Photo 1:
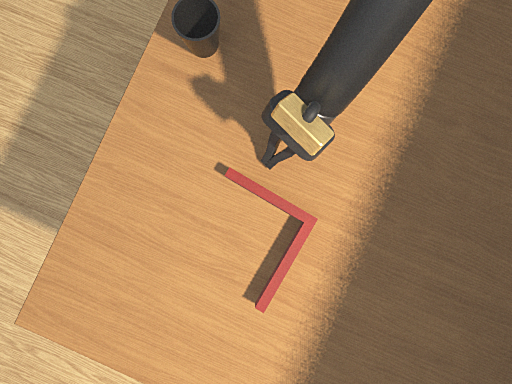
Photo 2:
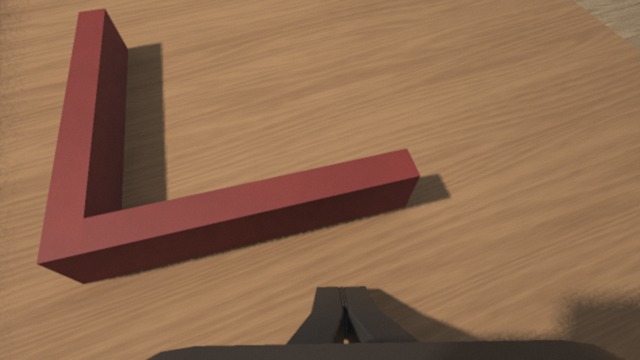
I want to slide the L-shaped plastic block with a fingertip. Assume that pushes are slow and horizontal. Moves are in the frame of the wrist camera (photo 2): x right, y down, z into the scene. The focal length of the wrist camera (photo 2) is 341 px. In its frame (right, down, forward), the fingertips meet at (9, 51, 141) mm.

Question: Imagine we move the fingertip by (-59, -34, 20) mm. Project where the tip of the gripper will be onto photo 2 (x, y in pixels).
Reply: (213, 214)

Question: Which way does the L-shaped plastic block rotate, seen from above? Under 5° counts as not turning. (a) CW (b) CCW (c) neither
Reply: c

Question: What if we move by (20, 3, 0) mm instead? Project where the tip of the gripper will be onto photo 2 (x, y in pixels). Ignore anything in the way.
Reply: (388, 308)

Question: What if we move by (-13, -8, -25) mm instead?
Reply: (308, 303)
